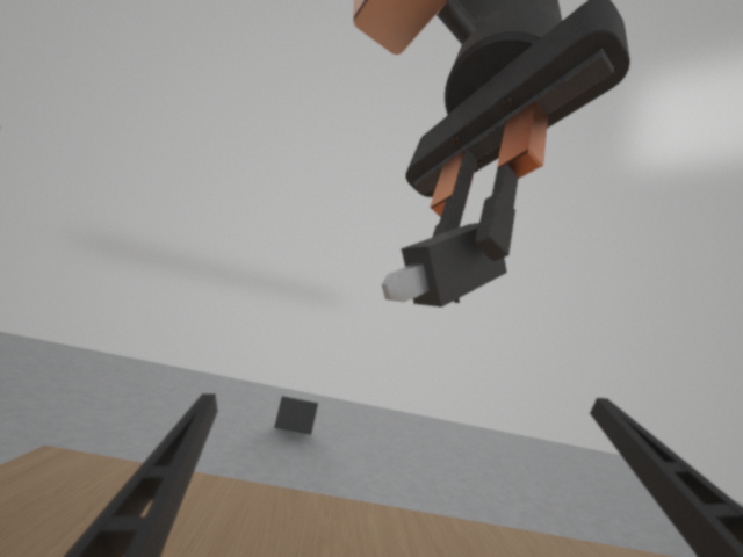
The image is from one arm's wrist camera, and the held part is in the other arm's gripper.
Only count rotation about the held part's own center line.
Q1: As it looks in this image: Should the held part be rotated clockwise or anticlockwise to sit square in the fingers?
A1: anticlockwise
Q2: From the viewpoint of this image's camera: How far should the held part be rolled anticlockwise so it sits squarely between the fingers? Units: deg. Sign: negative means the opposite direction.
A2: +15.5
